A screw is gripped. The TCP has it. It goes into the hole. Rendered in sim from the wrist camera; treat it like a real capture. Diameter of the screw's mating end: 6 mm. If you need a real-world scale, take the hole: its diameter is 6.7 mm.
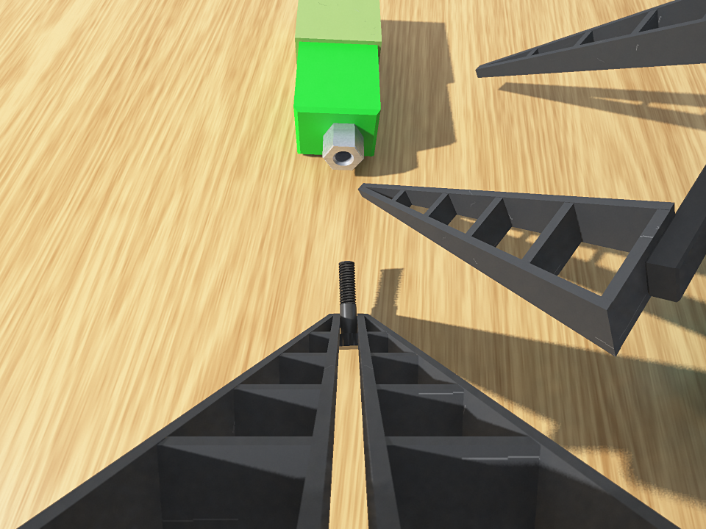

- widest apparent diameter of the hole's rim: 16 px
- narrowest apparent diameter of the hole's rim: 11 px
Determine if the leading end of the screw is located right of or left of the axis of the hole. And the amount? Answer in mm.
right, 1.5 mm
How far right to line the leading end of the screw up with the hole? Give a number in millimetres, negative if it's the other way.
-1.5
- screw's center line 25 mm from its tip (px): (348, 333)
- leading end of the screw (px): (346, 263)
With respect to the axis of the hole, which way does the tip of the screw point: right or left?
left
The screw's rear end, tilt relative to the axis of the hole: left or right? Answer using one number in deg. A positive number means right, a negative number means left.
2
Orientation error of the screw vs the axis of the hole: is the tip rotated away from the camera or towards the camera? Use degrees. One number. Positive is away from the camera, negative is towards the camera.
-12
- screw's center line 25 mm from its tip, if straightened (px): (346, 329)
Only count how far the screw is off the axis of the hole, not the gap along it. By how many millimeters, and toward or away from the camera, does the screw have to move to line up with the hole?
1.0 mm toward the camera.
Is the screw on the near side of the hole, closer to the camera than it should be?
No
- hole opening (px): (343, 158)
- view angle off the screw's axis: 74 deg
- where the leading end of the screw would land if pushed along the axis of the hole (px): (346, 160)
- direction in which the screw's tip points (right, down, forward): [-0.03, -0.96, 0.27]
